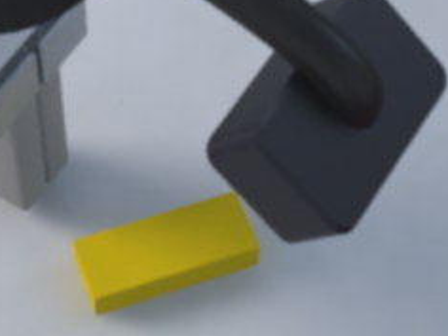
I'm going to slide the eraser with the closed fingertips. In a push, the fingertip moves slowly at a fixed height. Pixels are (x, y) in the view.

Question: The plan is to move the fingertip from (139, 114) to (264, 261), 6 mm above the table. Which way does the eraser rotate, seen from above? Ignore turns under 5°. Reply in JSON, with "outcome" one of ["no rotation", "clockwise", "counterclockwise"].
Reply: {"outcome": "clockwise"}
